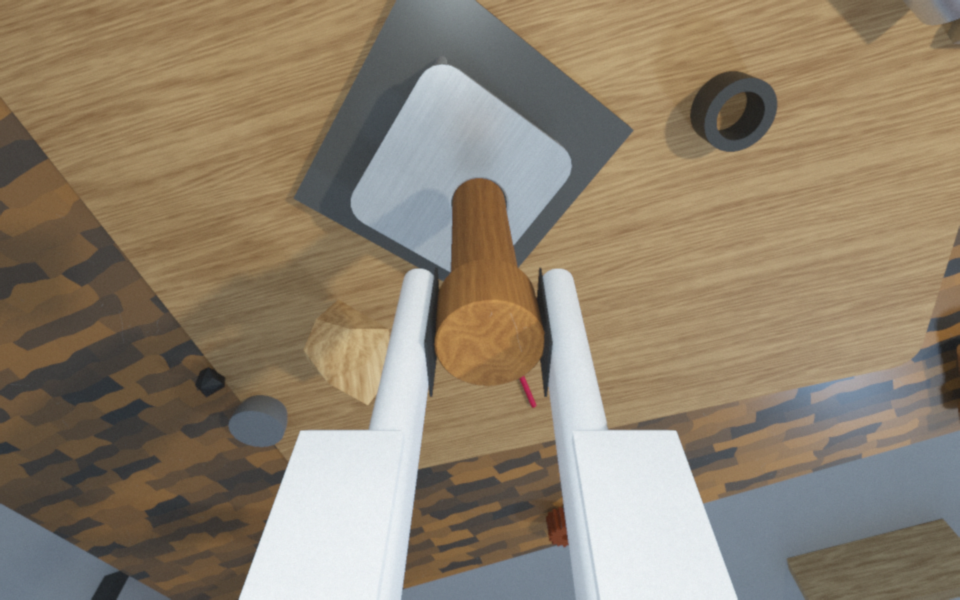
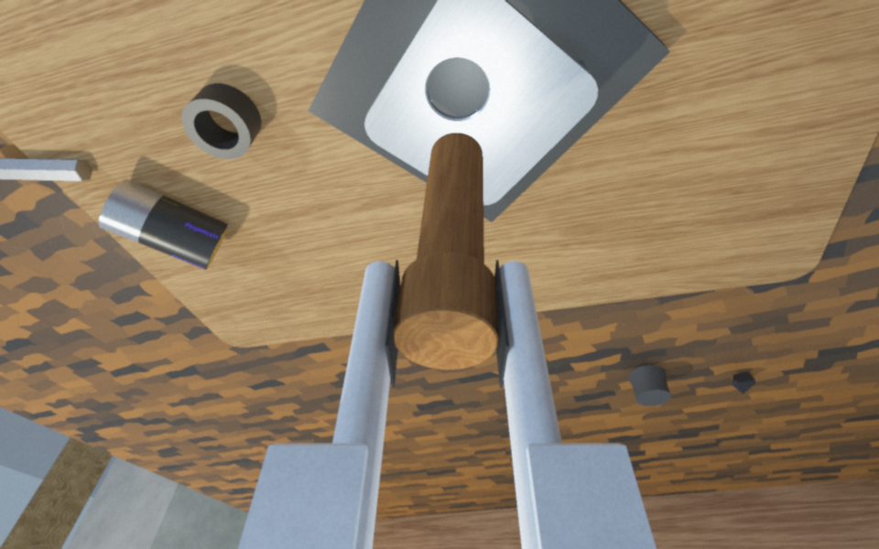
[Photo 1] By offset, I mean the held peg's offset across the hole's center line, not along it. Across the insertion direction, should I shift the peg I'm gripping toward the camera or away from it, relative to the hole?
I should shift it away from the camera.
